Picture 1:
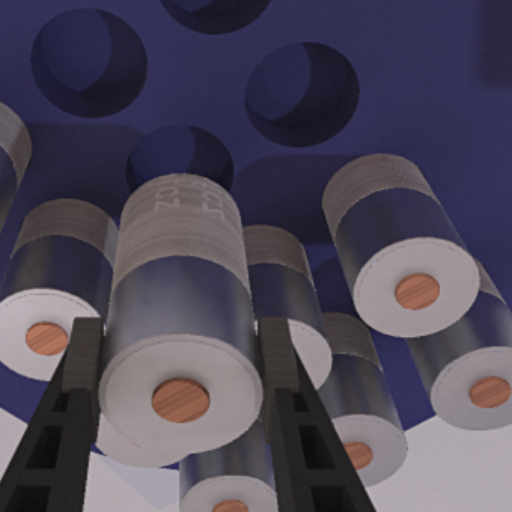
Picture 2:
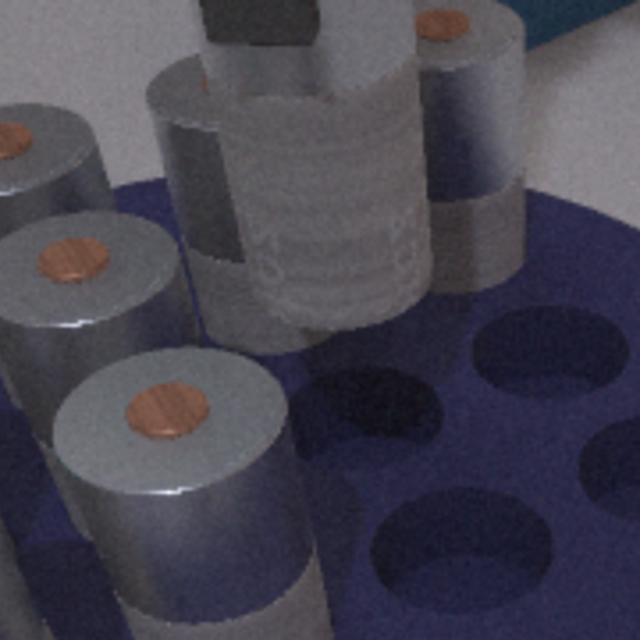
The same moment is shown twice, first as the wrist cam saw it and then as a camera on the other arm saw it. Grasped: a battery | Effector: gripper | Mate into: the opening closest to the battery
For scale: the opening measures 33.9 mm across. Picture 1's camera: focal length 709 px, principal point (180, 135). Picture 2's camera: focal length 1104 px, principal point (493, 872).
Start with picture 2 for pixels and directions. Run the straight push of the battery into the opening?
Yes. It's lined up and straight, so slide it straight in.
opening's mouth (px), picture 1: (179, 173)
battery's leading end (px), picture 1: (180, 224)
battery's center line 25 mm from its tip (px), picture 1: (180, 282)
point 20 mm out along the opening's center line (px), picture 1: (179, 208)
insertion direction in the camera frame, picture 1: [0.00, -0.45, 0.89]
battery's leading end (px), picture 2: (342, 278)
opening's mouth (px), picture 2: (360, 417)
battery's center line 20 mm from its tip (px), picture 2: (325, 159)
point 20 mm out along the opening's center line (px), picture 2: (347, 324)
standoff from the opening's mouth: 29.0 mm
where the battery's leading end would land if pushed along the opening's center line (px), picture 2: (361, 418)
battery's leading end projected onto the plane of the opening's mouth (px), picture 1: (180, 172)

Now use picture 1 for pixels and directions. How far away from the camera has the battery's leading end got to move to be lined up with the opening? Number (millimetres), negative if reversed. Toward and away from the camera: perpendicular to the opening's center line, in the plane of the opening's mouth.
0.3
